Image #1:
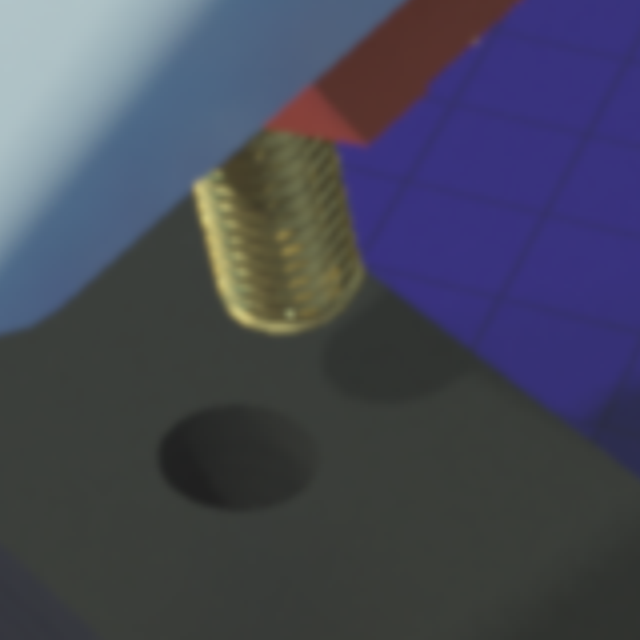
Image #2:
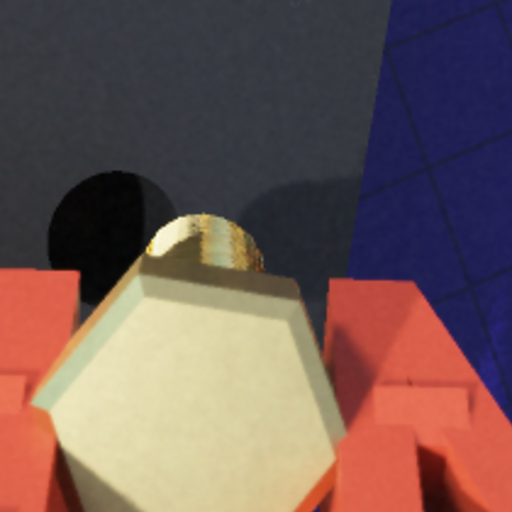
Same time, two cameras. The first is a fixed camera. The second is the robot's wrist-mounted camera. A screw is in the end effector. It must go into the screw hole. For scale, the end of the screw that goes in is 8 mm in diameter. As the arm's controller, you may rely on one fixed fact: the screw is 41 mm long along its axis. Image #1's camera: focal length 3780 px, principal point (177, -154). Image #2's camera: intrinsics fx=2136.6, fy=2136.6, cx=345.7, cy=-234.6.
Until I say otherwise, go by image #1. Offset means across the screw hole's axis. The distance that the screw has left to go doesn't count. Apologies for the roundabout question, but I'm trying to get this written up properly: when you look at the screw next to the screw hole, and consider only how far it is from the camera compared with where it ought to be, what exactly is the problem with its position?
It's too far from the camera

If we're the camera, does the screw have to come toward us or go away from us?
toward us

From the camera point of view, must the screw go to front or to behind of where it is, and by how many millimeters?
To front, 2 mm

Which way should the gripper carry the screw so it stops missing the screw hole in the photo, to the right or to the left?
It should carry it to the left.

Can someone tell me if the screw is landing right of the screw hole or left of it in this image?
It's landing right of it.

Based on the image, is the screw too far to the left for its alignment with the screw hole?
No

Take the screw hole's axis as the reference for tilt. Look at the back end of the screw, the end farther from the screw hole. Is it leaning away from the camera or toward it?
Toward it

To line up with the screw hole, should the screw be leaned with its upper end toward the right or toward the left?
Its upper end should be leaned toward the right.

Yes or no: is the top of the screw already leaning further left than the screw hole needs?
yes
